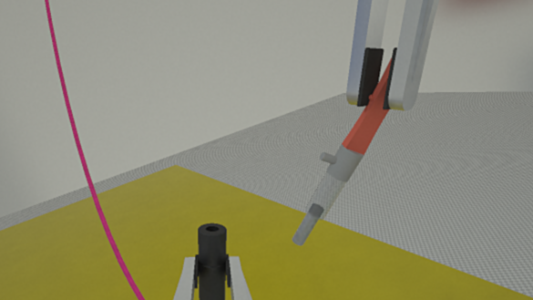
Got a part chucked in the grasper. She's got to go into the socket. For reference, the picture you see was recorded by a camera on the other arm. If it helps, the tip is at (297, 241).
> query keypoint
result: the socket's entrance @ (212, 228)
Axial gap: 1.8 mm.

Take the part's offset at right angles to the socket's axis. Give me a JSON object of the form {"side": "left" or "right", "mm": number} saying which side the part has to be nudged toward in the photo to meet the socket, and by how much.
{"side": "left", "mm": 37.0}

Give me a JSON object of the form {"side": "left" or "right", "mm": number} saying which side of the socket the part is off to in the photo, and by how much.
{"side": "right", "mm": 37.0}

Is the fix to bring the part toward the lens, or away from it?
Away from the lens, 11.4 mm.

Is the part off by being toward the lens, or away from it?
Toward the lens, 11.4 mm.

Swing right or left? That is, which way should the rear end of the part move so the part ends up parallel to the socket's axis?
Left

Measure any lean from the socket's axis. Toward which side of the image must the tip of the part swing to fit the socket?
Right

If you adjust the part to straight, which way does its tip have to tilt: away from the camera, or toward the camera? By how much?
Toward the camera, 7 degrees

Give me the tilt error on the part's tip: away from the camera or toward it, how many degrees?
Away from the camera, 7°
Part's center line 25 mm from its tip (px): (327, 191)
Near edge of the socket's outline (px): (211, 231)
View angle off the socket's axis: 65 deg
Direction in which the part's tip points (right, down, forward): [-0.38, 0.75, 0.54]
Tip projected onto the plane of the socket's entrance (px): (297, 245)
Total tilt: 21 deg
